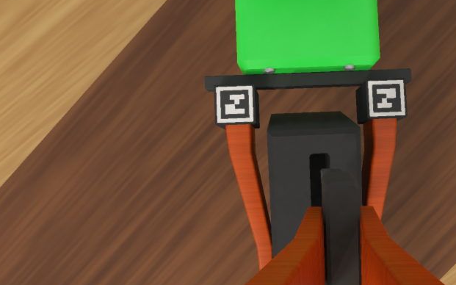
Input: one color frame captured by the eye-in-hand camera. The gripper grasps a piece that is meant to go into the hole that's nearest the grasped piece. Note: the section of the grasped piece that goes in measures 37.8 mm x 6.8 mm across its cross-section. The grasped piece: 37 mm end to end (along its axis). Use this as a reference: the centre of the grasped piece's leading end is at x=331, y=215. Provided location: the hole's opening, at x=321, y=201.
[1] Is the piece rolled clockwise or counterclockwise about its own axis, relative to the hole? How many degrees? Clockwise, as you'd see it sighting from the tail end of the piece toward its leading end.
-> 0 deg
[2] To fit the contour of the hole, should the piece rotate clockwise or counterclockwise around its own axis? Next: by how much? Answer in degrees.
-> 0 deg
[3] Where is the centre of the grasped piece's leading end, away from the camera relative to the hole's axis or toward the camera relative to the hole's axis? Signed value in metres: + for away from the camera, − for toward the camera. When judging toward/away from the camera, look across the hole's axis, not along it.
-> -0.0006
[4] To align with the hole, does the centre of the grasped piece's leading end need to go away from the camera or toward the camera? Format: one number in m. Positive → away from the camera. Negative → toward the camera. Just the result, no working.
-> 0.0006
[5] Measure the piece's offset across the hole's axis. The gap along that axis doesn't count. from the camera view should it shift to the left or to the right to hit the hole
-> to the left
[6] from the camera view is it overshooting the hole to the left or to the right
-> to the right
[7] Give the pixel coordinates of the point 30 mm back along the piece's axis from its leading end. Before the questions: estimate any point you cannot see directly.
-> x=341, y=246
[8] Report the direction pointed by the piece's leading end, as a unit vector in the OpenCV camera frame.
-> [-0.04, -0.12, 0.99]
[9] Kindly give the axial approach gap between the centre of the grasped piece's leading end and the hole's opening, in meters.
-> 0.0220 m
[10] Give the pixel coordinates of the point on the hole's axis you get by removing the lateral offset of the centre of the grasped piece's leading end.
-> x=325, y=218
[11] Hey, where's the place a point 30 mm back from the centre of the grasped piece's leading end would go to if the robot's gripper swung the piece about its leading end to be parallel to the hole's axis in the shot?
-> x=341, y=246
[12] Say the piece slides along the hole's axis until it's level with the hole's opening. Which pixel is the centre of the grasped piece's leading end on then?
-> x=326, y=198
